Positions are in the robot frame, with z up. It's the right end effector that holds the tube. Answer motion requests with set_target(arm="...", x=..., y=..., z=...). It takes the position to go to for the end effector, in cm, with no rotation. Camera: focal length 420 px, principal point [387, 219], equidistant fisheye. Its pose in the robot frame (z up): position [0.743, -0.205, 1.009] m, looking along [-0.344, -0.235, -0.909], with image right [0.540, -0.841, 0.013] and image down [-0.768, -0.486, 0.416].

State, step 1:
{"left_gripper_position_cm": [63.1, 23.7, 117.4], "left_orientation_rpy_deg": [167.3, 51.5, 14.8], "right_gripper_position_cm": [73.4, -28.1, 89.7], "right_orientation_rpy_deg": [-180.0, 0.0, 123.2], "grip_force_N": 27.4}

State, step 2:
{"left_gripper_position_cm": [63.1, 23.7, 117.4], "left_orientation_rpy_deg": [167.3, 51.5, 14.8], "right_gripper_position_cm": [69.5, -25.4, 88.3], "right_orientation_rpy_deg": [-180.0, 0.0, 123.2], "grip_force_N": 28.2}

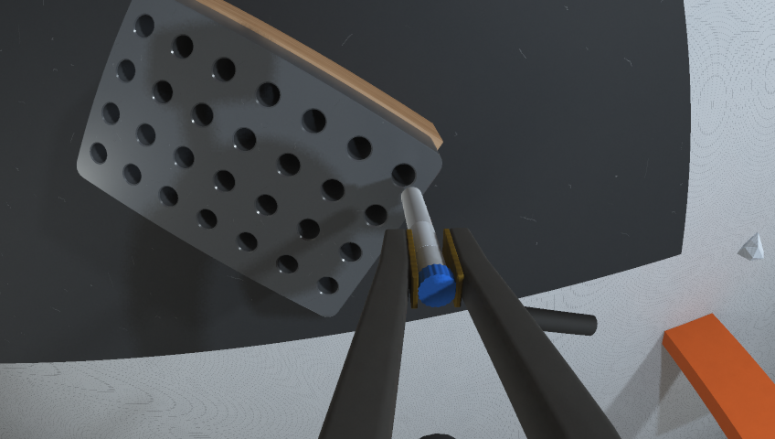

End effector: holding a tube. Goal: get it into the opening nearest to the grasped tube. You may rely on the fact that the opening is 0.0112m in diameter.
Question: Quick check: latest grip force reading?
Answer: 28.2 N
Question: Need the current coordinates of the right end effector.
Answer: [69.5, -25.4, 88.3]
